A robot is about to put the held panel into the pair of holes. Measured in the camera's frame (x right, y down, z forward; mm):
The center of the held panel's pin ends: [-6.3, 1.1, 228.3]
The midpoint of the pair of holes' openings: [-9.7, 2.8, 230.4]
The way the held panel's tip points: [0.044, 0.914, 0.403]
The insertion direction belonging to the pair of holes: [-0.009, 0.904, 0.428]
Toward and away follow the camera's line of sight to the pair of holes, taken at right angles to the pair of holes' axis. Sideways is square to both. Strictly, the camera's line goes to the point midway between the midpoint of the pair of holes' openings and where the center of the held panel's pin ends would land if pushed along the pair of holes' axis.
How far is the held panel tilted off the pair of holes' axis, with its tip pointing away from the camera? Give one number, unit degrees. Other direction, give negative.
-2
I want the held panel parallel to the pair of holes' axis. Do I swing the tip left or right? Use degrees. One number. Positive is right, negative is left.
-3
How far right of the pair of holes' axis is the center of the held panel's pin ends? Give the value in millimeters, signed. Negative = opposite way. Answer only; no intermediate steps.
3
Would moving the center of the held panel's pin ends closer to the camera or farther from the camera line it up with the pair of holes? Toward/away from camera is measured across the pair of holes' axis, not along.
farther
